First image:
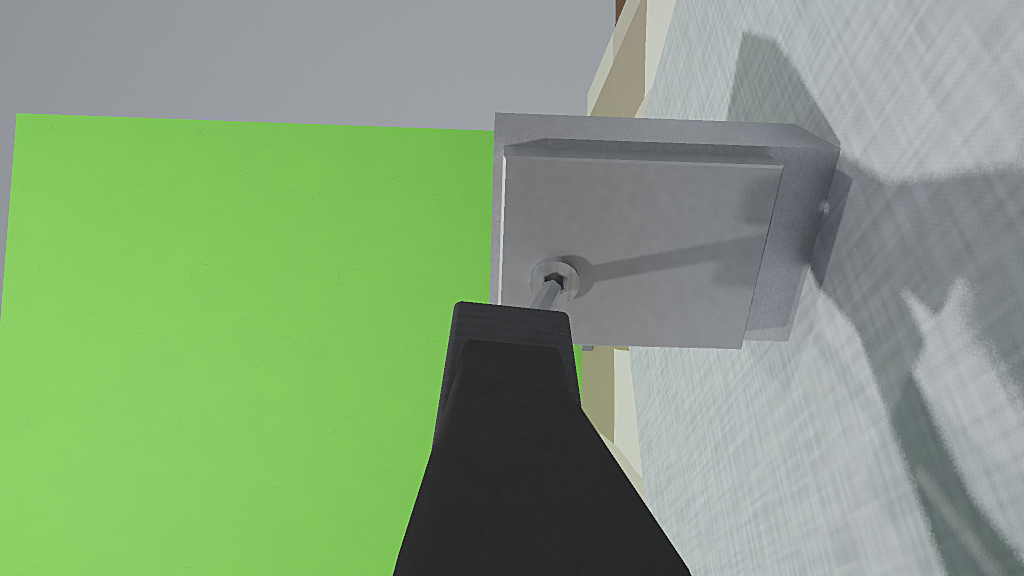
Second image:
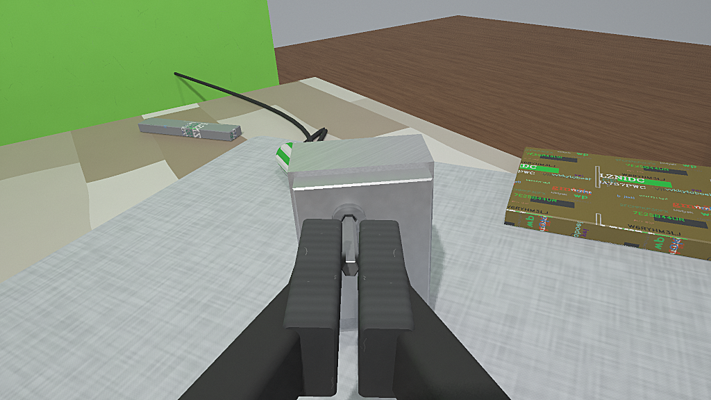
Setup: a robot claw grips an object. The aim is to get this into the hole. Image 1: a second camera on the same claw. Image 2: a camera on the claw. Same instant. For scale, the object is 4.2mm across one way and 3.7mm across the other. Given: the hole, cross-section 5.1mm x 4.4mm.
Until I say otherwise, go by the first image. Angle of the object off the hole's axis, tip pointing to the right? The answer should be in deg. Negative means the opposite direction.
17
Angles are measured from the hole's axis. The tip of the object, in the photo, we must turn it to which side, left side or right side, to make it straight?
left
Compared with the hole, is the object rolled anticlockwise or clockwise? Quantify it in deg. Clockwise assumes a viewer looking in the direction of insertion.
clockwise, 5°
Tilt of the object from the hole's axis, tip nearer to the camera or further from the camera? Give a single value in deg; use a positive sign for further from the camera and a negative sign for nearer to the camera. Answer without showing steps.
4
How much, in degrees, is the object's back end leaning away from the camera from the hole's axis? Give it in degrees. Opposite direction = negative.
-4
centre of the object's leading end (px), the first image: [552, 288]
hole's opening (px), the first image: [554, 284]
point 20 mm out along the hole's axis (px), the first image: [562, 332]
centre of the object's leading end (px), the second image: [348, 222]
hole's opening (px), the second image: [349, 221]
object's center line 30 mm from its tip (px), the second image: [349, 255]
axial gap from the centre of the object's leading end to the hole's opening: 2 mm
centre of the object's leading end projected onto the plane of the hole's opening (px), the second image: [348, 219]
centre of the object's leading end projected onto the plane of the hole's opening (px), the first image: [551, 284]
